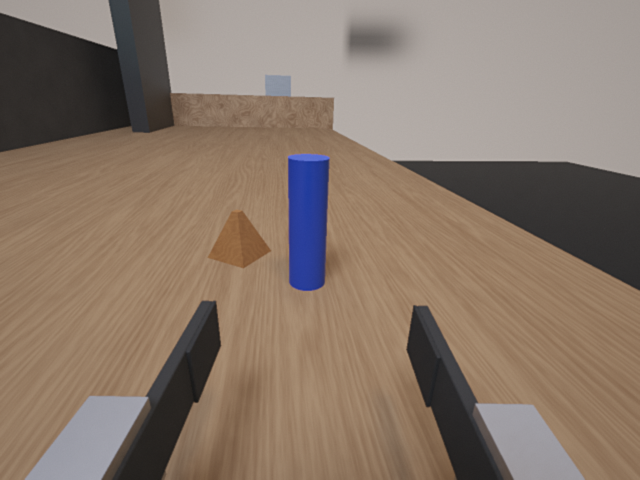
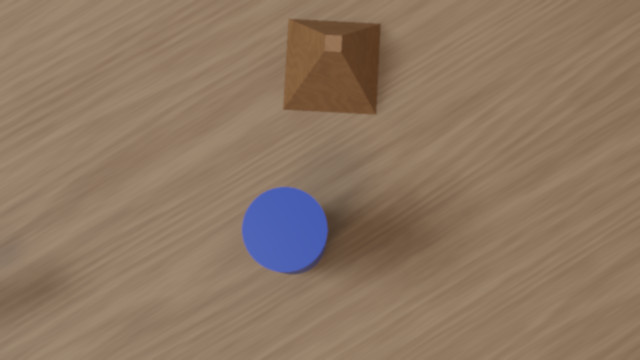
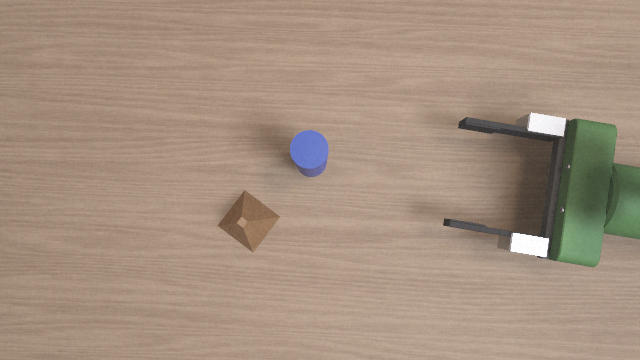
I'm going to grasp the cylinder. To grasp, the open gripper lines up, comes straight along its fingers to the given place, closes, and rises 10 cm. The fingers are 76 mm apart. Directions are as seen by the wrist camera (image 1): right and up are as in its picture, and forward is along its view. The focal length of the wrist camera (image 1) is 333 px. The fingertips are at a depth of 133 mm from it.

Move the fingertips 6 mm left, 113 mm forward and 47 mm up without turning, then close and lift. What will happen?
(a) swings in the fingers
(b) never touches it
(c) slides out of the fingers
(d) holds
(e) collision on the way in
d

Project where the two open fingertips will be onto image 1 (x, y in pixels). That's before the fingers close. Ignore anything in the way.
(257, 221) and (360, 224)
